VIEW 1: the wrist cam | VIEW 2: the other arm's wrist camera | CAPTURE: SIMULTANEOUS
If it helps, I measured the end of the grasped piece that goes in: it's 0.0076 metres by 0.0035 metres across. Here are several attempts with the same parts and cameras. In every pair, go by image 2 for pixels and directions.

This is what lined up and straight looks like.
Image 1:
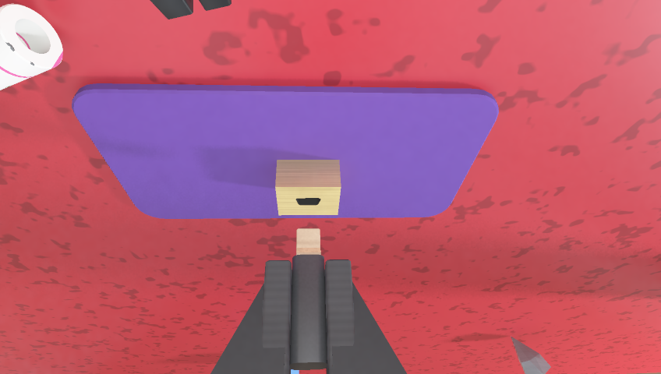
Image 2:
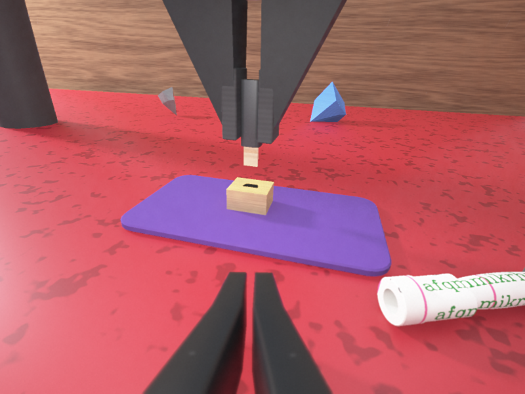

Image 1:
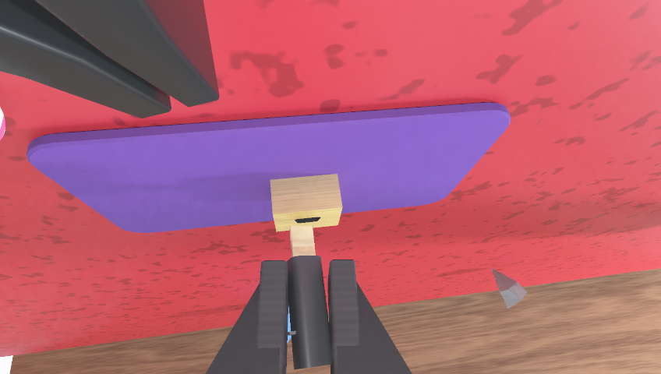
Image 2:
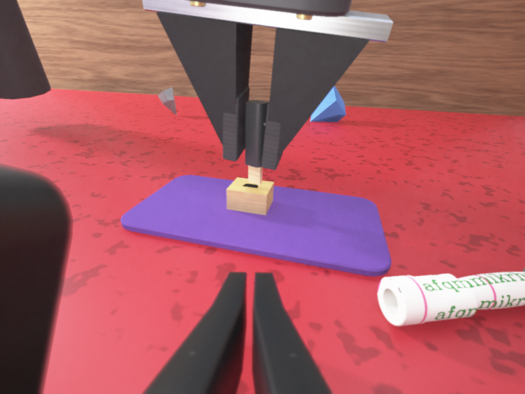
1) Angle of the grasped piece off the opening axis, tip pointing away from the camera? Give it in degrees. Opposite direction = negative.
2
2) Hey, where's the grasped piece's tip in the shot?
[255, 182]
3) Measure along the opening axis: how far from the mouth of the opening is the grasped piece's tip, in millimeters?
2.5 mm
